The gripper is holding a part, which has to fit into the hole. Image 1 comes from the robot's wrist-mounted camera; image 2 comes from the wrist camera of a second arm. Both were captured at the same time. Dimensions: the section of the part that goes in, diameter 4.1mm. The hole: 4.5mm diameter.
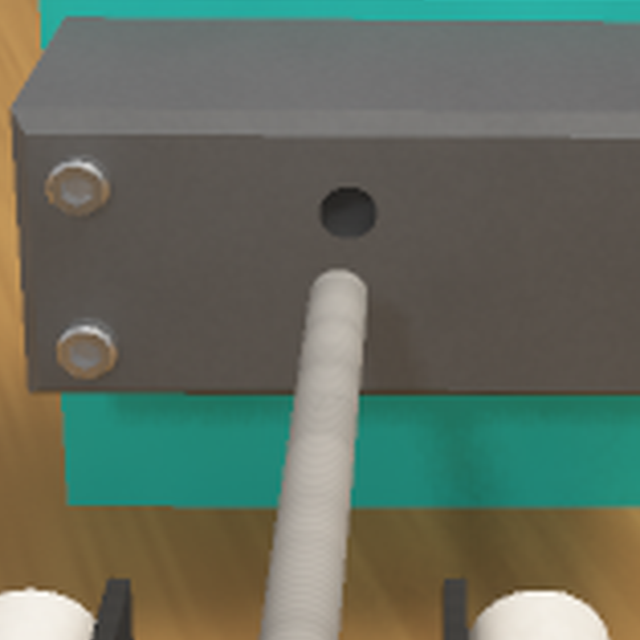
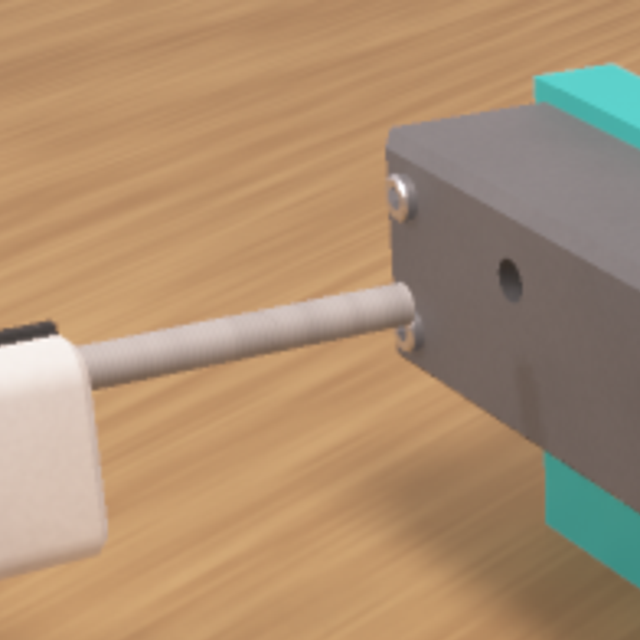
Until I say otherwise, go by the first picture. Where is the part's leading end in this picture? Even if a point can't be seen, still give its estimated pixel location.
[338, 296]

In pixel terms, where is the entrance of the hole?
[348, 213]

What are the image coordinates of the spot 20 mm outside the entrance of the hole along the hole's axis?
[331, 362]

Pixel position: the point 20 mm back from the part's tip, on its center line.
[317, 479]

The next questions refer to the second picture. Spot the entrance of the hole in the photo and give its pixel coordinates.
[510, 281]

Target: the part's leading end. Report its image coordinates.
[404, 304]

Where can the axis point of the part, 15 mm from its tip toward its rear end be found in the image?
[262, 332]

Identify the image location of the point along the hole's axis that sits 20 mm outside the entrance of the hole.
[328, 318]

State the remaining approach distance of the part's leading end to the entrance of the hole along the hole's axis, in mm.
11.8 mm

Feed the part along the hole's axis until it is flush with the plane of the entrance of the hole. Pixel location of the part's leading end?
[510, 282]

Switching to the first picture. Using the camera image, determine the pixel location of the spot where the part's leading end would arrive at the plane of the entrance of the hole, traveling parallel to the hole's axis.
[348, 214]
